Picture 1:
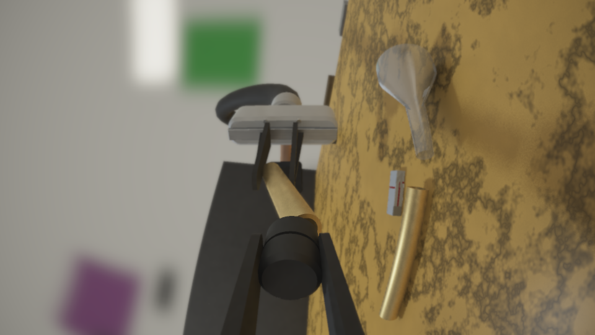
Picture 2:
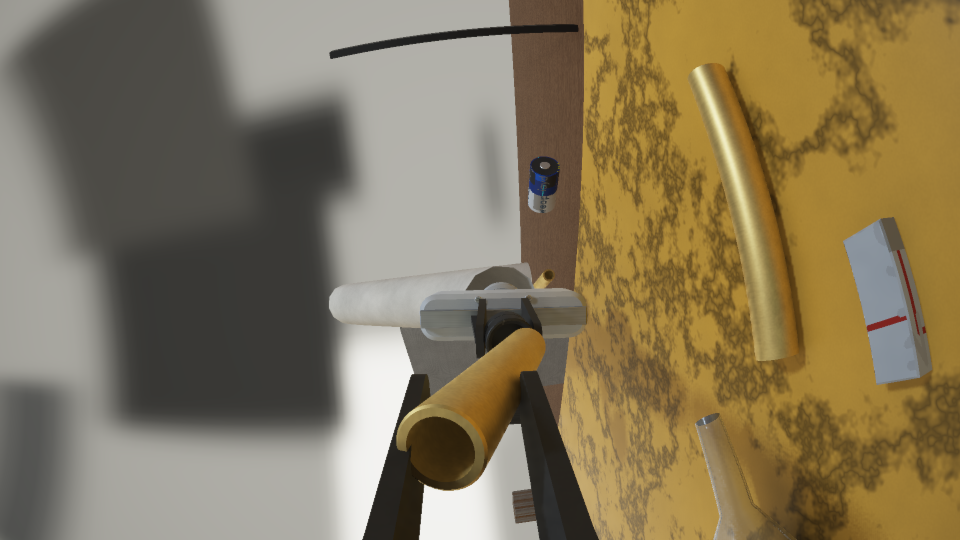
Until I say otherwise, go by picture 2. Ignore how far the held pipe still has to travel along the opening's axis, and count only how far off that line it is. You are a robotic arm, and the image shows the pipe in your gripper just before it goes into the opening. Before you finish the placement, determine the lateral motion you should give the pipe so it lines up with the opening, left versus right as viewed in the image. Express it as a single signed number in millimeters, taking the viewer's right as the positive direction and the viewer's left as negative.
-5 mm

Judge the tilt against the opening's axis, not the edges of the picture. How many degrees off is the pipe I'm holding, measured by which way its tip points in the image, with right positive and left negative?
15°

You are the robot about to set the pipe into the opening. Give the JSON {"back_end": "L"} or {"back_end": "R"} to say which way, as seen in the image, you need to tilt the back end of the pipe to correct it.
{"back_end": "R"}

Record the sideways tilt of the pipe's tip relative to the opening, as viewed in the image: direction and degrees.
Right, 15°

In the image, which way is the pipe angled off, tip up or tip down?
Tip down
